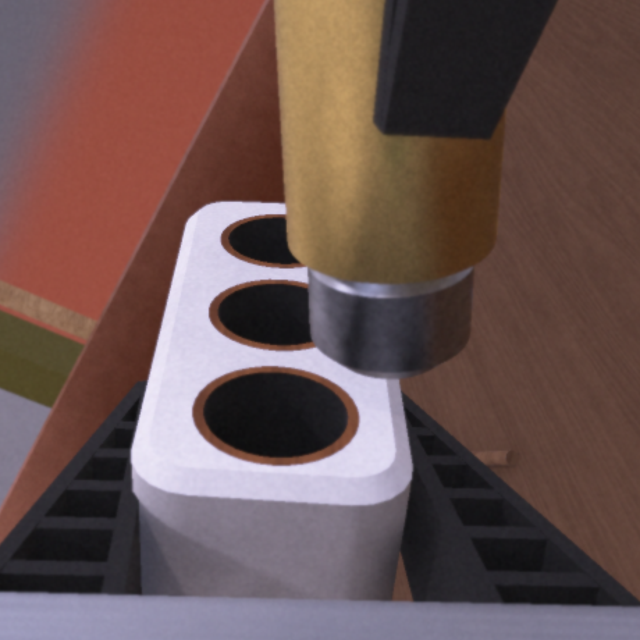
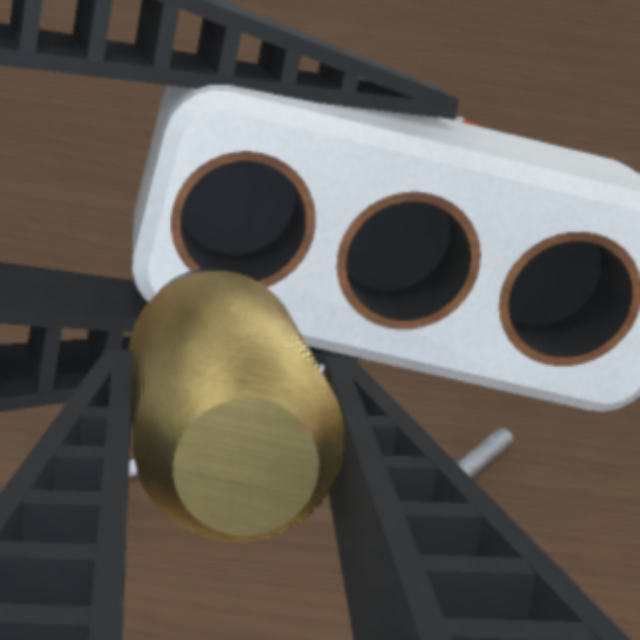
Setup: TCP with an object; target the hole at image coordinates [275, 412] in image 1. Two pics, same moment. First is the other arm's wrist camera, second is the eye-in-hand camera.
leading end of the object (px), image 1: (388, 348)
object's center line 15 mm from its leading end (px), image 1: (389, 226)
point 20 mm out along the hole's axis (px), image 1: (283, 265)
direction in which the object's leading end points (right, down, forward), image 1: [0.10, 0.84, 0.53]
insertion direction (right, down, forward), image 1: [0.00, 0.84, 0.54]
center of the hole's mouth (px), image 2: (243, 222)
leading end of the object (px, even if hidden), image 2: (206, 327)
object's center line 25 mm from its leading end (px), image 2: (221, 379)
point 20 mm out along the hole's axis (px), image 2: (255, 265)
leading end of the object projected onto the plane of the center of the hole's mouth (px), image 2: (202, 299)
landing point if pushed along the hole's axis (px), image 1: (378, 431)
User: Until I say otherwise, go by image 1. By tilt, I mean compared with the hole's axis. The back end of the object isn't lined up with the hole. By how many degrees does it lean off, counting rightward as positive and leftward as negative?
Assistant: -6°
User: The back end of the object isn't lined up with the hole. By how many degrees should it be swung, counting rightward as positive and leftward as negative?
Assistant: +6°
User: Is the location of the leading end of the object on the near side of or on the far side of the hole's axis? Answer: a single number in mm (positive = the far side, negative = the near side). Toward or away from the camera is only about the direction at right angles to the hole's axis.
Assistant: -1.7
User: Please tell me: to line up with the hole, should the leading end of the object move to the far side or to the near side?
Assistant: far side
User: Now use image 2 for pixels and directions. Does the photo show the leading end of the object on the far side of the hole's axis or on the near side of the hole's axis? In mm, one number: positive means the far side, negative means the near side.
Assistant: 9.8
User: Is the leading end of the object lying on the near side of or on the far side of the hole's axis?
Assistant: far side
